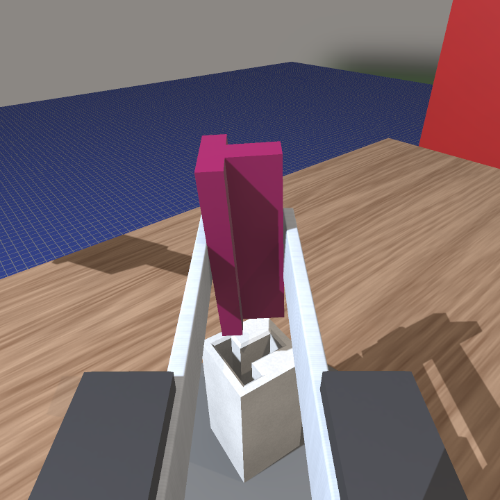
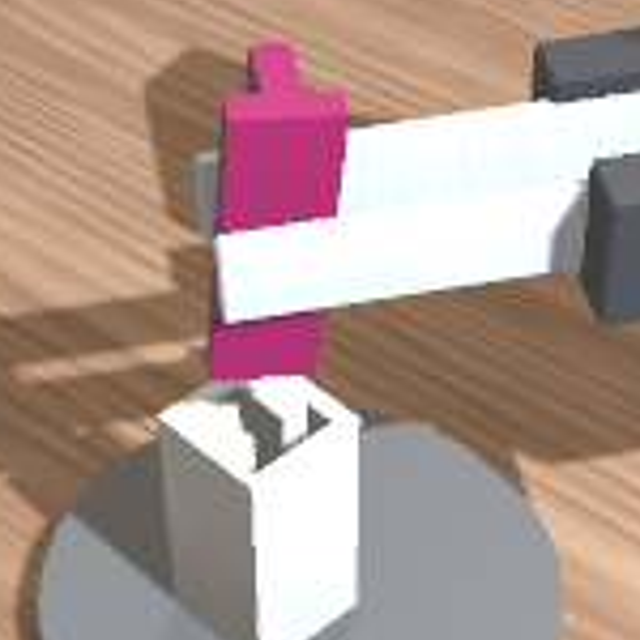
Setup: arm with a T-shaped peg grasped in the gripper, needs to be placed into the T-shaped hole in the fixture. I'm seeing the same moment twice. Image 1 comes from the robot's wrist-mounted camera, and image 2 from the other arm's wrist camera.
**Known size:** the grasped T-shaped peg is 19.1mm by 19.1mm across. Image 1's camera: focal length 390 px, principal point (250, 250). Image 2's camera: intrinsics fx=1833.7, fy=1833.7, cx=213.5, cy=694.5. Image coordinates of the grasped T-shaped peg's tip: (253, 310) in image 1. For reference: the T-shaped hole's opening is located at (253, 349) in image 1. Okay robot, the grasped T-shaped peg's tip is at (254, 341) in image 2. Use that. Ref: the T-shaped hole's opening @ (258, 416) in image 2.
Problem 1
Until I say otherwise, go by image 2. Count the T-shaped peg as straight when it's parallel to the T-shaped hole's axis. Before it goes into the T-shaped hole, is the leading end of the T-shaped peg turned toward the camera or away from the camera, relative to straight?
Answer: away
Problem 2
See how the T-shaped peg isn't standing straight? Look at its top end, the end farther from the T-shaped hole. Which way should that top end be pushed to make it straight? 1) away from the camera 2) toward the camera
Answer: 1
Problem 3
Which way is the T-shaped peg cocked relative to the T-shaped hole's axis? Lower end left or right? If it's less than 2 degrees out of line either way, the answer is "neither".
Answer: Left
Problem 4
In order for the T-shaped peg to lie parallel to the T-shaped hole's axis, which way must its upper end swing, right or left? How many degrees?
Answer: 6 degrees left
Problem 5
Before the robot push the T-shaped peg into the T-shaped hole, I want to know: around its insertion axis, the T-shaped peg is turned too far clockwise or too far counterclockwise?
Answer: Too far clockwise
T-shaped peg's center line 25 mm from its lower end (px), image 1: (248, 250)
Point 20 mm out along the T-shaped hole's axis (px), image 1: (252, 306)
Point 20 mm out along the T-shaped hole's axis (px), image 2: (254, 334)
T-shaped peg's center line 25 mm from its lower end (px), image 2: (265, 231)
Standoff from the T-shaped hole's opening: 18.3 mm
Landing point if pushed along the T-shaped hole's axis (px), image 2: (257, 416)
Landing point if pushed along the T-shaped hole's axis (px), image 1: (253, 349)
